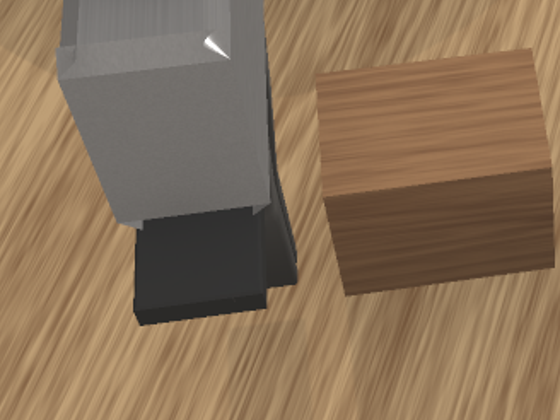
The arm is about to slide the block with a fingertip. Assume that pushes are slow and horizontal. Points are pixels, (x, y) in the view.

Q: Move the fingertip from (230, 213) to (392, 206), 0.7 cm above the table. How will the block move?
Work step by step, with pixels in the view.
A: In the view, it goes mostly right.
The center of mass is at (437, 173). Projected to the push's height, it's at (441, 205).
The push's line passes through the center of mass.
Pushing right, through the center of mass, slides it with almost no turn.
Answer: It slides along with almost no turn.
